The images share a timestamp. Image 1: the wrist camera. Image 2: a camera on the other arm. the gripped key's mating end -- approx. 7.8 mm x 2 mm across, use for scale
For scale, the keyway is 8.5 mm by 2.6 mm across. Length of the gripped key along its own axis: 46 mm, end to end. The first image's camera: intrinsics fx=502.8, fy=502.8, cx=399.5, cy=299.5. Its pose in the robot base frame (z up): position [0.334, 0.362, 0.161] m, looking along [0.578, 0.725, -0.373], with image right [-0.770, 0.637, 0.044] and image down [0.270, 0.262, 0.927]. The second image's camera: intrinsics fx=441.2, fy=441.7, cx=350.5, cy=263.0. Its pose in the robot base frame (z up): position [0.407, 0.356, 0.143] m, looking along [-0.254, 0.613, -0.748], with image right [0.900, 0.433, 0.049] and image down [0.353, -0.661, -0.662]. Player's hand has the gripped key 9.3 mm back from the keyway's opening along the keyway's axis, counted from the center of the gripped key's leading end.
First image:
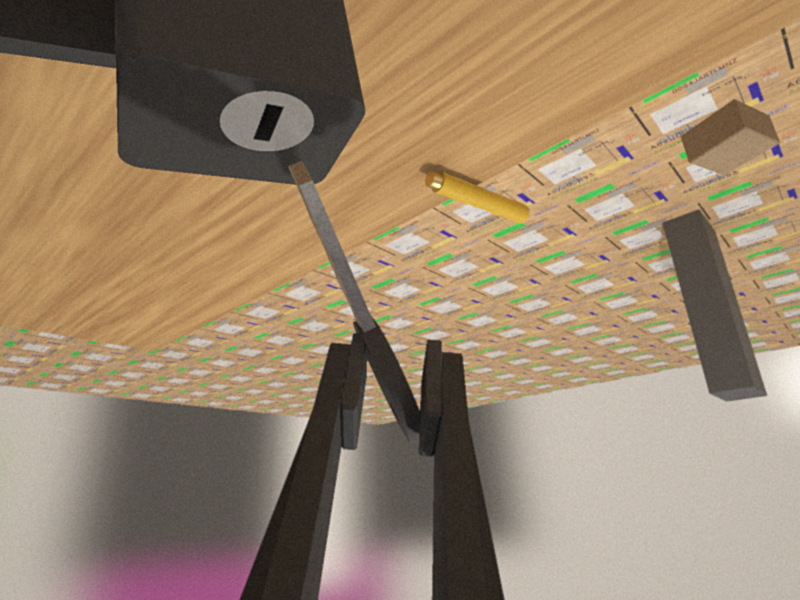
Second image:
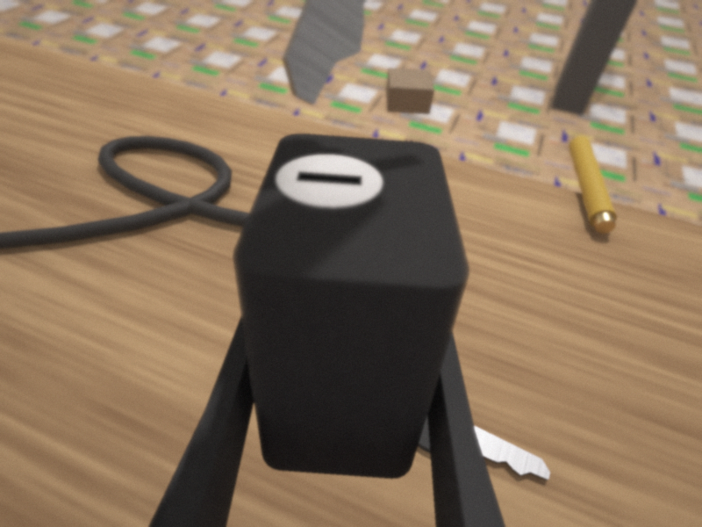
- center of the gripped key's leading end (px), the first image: [295, 163]
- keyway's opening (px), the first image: [268, 123]
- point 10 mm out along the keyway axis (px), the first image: [275, 180]
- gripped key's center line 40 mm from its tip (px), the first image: [398, 399]
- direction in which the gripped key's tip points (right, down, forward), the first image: [-0.37, -0.89, -0.27]
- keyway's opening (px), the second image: [329, 178]
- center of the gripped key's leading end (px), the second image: [302, 99]
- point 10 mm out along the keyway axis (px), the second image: [331, 102]
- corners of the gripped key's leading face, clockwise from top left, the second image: [292, 94], [297, 95], [314, 104], [308, 103]
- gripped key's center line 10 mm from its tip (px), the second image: [337, 18]
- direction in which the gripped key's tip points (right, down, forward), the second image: [-0.42, 0.89, 0.18]
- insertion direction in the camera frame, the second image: [-0.06, 0.77, 0.63]
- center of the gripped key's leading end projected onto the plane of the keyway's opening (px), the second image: [303, 169]
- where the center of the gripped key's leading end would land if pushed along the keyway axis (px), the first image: [287, 109]
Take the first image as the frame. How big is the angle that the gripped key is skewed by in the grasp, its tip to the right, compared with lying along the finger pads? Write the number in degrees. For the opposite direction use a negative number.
-26.1
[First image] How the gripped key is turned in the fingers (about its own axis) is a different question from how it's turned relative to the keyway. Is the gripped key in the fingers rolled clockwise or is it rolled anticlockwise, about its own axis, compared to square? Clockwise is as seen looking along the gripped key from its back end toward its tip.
clockwise
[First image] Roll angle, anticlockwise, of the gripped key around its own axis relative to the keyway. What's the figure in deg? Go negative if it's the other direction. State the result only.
22.7
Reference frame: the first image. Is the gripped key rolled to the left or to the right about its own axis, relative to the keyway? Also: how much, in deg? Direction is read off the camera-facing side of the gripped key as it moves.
left, 22.7°
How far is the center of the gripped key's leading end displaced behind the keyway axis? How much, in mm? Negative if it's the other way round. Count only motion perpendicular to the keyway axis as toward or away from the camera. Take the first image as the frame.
-2.7
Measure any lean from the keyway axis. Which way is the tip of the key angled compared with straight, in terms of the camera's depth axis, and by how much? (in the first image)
Toward the camera, 30.7°
